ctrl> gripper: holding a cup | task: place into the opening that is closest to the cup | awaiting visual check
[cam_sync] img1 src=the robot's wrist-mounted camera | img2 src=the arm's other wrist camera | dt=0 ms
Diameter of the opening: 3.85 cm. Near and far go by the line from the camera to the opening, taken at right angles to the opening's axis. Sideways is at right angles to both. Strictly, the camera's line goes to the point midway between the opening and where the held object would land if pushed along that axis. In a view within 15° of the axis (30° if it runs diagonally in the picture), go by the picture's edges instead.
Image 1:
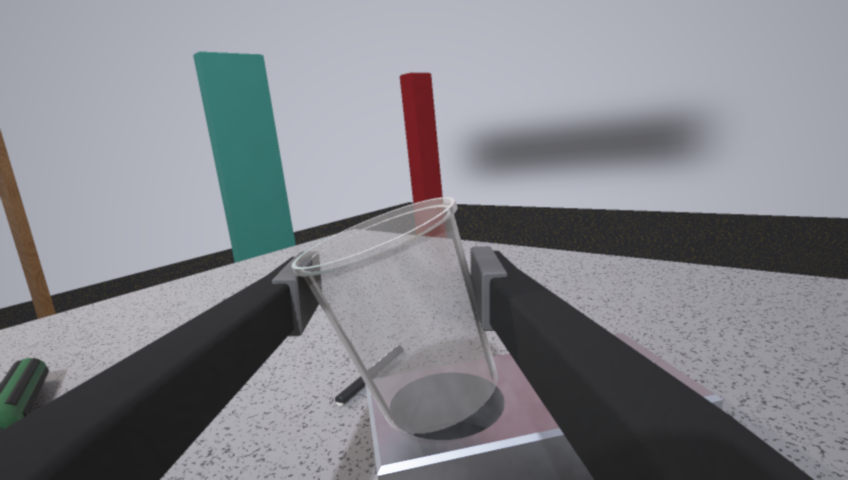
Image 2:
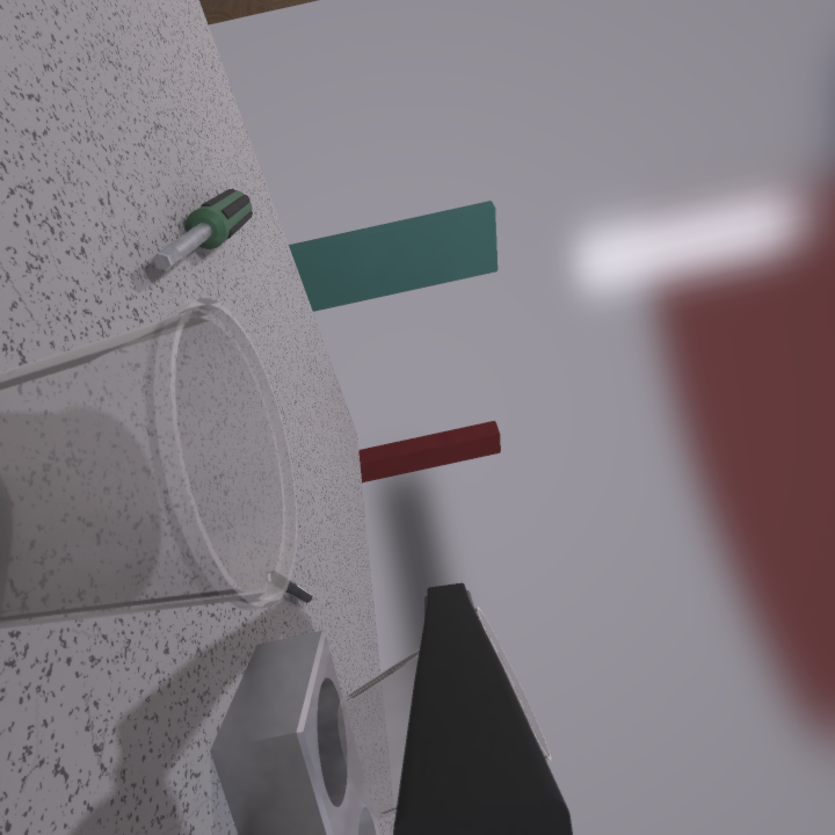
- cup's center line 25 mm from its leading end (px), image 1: (410, 318)
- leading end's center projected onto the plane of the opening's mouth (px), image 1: (444, 429)
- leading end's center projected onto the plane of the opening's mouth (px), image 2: (324, 762)
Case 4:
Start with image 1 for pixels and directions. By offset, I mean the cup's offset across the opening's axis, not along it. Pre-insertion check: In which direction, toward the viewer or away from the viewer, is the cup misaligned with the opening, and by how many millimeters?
Toward the viewer, 14.3 mm
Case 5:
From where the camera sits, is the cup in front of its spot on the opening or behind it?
in front
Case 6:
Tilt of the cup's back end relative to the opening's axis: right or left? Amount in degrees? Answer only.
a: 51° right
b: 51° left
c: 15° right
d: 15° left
d
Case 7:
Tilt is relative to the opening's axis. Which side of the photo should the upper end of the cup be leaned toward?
The right.
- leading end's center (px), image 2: (364, 754)
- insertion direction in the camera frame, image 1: [0.10, 0.97, 0.22]
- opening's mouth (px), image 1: (446, 402)
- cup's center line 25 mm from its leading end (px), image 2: (434, 718)
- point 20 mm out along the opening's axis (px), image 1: (440, 347)
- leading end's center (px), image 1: (440, 391)
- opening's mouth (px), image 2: (333, 738)
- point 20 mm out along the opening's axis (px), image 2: (390, 726)
